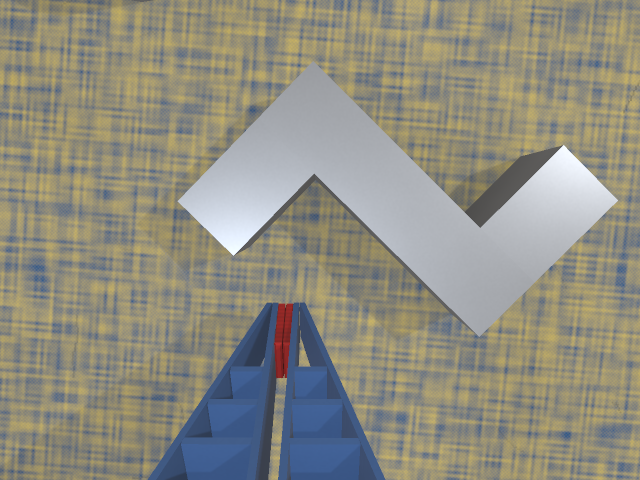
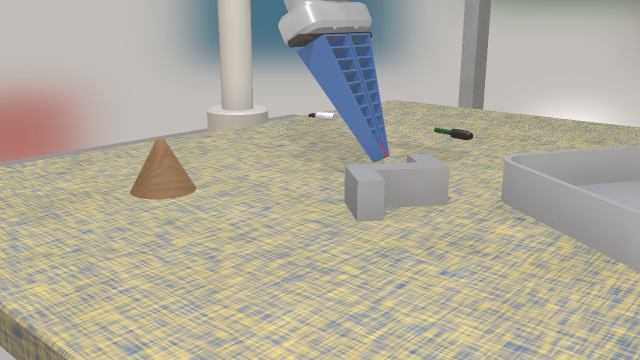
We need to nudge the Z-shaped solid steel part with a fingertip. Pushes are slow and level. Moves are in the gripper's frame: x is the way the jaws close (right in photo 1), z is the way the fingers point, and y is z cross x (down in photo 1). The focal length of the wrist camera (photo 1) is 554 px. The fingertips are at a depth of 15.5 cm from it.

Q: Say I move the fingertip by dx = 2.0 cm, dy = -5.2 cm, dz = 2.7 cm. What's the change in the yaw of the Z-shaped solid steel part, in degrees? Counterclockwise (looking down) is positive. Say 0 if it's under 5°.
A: -28
